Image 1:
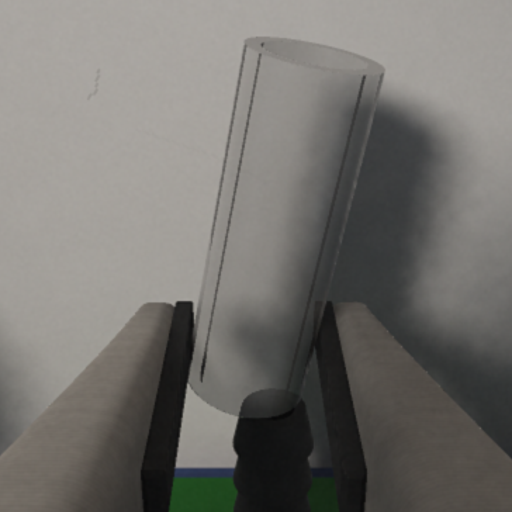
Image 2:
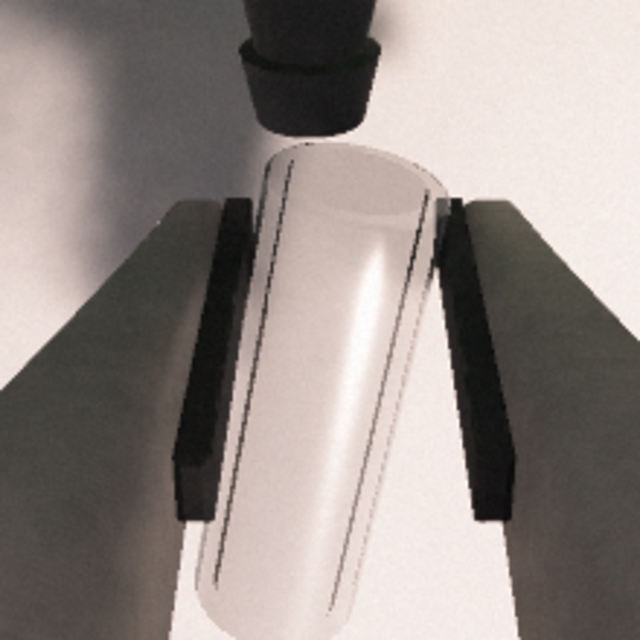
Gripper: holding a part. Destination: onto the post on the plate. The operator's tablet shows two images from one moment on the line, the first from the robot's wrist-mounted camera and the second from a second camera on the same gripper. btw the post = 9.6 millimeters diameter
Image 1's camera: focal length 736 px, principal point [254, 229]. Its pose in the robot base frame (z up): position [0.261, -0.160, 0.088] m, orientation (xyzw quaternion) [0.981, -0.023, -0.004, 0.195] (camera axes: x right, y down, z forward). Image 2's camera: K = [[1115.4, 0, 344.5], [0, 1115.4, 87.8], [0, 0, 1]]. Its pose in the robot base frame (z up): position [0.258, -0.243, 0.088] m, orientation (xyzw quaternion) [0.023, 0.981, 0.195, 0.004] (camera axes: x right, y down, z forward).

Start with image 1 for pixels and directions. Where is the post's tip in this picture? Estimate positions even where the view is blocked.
[273, 407]
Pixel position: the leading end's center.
[244, 381]
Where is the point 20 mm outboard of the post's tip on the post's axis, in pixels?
[275, 249]
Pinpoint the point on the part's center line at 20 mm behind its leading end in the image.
[279, 219]
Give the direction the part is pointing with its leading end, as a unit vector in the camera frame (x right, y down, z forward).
[-0.18, 0.90, 0.40]
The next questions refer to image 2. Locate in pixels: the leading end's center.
[358, 180]
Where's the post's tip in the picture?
[310, 115]
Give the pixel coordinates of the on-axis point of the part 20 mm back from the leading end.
[310, 414]
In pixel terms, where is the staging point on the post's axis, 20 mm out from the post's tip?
[313, 355]
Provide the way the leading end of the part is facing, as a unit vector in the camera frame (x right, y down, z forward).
[0.18, -0.92, -0.35]
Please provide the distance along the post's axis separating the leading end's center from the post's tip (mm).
4.4
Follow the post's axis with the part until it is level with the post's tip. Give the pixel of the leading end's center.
[359, 123]
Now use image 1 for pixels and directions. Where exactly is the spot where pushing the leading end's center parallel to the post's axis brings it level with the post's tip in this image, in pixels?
[244, 413]
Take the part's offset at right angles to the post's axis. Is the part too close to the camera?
Yes.
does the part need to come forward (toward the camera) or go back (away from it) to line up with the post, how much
back, 1.3 mm
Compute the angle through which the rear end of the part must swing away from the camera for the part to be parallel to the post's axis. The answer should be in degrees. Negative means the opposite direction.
1.6
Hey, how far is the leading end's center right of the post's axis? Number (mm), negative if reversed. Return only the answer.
-3.3
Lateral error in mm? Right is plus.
-3.3 mm
